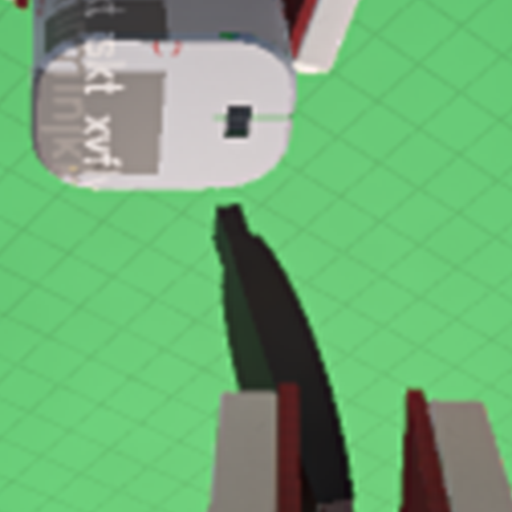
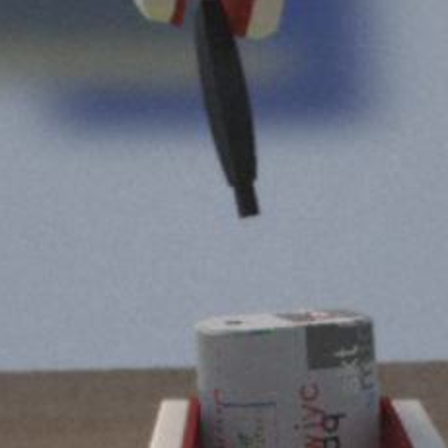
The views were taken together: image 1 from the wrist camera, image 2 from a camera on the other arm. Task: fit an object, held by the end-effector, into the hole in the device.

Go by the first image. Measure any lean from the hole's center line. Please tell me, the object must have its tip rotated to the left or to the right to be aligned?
To the right.
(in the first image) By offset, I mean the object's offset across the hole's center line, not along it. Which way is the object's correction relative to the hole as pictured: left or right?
Right
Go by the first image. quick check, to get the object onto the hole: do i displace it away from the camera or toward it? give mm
away from the camera, 2.3 mm
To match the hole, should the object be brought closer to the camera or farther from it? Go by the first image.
Farther
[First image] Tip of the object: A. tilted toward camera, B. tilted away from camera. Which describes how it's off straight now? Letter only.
A
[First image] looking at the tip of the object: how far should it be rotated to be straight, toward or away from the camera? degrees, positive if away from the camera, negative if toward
+2°
